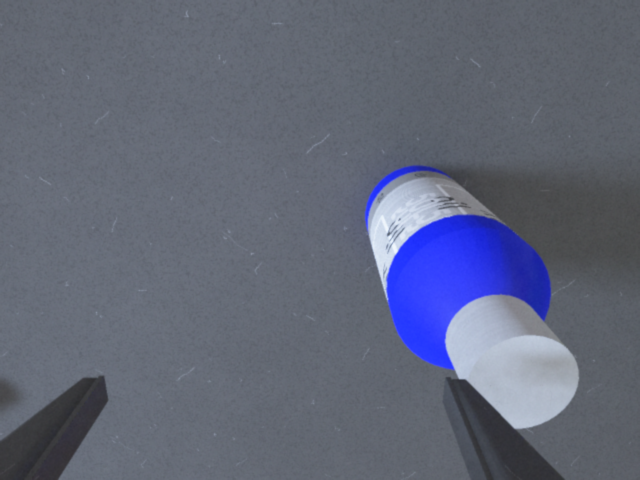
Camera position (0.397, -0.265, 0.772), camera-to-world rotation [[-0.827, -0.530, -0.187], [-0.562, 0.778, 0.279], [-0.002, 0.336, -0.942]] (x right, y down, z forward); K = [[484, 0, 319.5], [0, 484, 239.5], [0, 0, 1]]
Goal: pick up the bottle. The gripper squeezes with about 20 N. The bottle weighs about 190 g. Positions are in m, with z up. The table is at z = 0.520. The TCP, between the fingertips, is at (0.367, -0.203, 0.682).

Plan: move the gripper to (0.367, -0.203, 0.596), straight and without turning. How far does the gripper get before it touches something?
About 0.034 m

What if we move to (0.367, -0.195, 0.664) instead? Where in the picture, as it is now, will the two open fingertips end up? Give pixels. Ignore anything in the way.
(120, 368) and (407, 369)

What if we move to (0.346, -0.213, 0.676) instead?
(218, 386) and (535, 387)

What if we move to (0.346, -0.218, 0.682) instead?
(224, 385) and (561, 387)

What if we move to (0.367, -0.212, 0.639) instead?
(179, 278) and (428, 279)
